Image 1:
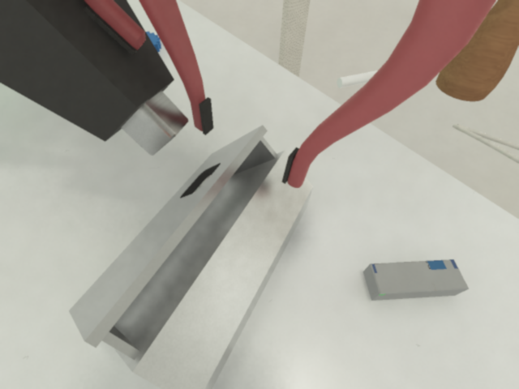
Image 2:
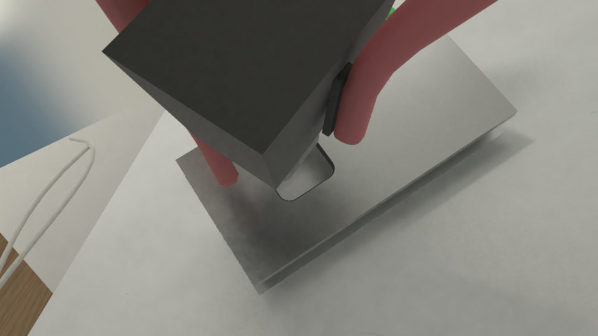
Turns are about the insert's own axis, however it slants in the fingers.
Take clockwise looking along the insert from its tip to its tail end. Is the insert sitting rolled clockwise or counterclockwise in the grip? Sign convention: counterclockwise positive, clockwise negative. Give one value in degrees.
0
